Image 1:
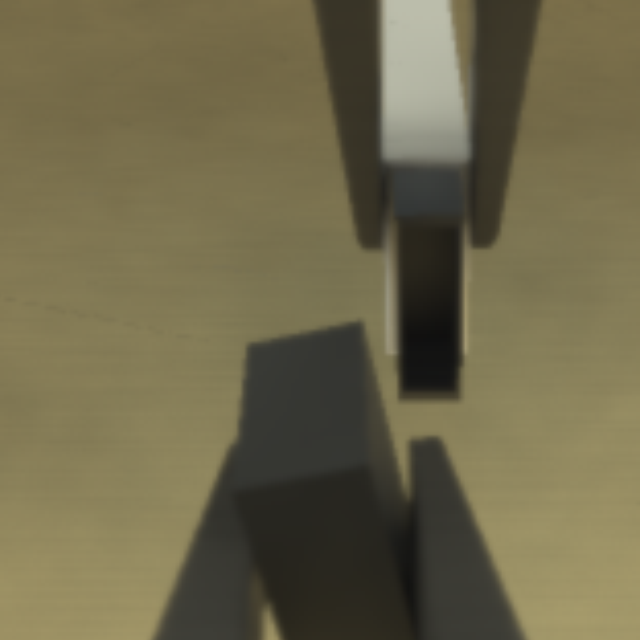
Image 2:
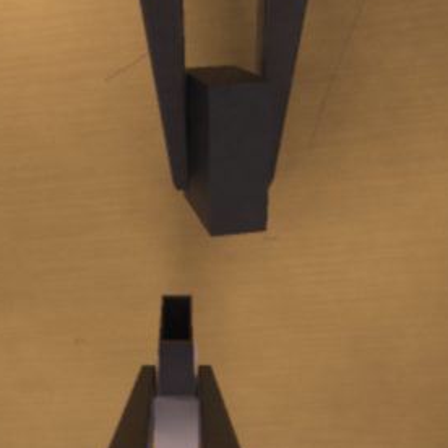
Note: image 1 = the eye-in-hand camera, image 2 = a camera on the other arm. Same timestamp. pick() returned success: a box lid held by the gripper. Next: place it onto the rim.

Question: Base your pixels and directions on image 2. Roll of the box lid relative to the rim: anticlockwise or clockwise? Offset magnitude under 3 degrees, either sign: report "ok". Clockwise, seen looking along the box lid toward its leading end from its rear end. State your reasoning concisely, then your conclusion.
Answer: Across its leading end, its midline runs from [195, 215] to [247, 210]
Matched to the rim, that would run from [195, 213] to [248, 212]
So it's rolled about 11° anticlockwise
So: Anticlockwise
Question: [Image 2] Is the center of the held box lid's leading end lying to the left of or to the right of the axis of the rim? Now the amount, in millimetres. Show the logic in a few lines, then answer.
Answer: Leading end at [221, 212], rim at [176, 317]
Gap along the axis ≈ 22.3 mm
Pushed straight on, it lands at [218, 309]
Its miss has a component of 41.7 px to the right
Scale that way ≈ 4.42 px/mm
Offset = 41.7 / 4.42 = 9.4 mm
So: Right, 9.4 mm
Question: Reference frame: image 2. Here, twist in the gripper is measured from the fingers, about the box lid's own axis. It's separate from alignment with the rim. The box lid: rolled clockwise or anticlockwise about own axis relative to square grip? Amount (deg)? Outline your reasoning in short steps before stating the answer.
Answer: Across its leading end, its midline runs from [195, 215] to [247, 210]
Square in the fingers, that would run from [195, 213] to [248, 212]
So it's rolled about 11° anticlockwise
So: Anticlockwise, 11 degrees
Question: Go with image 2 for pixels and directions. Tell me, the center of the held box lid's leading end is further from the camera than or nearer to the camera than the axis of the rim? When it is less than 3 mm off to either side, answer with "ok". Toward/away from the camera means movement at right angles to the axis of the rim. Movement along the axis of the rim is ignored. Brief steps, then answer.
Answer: Image 2: leading end at [221, 212], rim at [176, 317]
Image 1: leading end at [336, 448], rim at [429, 311]
Let g be the gap along the axis, d the offset away from image 2's camera, and s the offset to the right in image 2
s ≈ 9.4 mm
In image 2 it looks 21.3 mm out along the axis: 0.88 g + 0.47 d - 0.02 s = 21.3
In image 1 it looks 12.6 mm out along the axis: 0.44 g + 0.9 d - 0.07 s = 12.6
Solving: g = 22.4 mm, d = 3.8 mm
So: Further
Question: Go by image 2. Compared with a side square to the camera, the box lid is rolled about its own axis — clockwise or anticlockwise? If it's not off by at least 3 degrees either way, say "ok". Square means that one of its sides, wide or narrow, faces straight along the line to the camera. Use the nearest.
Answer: Anticlockwise
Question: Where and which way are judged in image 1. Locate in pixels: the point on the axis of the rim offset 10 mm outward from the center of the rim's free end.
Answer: [432, 354]
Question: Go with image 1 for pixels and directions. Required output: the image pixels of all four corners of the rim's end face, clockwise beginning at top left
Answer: [394, 215], [464, 213], [462, 401], [397, 402]
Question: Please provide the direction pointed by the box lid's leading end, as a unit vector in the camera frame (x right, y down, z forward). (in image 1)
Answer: [0.02, -0.53, 0.85]
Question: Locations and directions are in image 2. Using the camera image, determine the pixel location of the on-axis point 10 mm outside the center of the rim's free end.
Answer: [175, 275]
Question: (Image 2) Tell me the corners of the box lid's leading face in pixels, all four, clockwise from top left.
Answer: [183, 196], [231, 192], [266, 231], [210, 237]
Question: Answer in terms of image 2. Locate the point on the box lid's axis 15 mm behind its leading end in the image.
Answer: [221, 134]
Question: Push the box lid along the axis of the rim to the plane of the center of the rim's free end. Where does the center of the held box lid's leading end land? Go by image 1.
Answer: [342, 342]
